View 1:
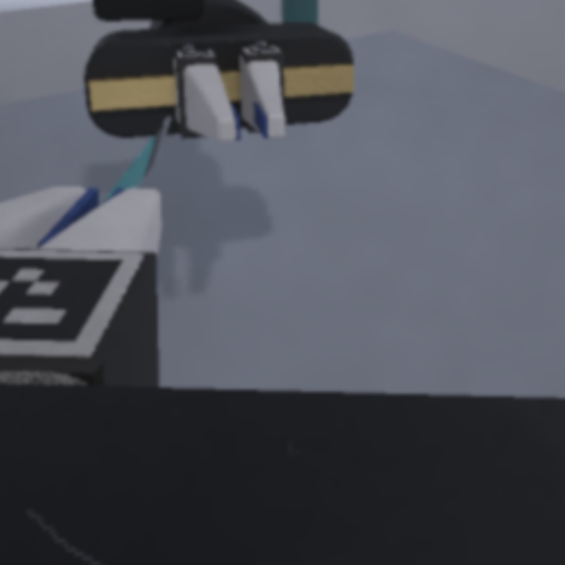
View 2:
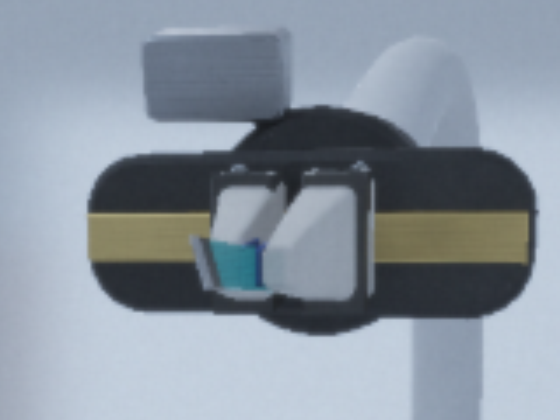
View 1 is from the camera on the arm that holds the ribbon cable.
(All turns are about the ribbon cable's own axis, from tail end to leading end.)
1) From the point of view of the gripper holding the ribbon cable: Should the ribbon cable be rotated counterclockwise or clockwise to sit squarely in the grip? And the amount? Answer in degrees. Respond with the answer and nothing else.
Counterclockwise, 18°
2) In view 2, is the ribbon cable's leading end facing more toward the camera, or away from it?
Toward
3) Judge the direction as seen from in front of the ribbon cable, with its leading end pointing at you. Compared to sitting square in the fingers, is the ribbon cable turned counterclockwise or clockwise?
Counterclockwise
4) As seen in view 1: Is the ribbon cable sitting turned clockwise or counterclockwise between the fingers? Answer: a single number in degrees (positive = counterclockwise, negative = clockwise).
-18
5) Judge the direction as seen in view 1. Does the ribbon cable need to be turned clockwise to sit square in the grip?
No
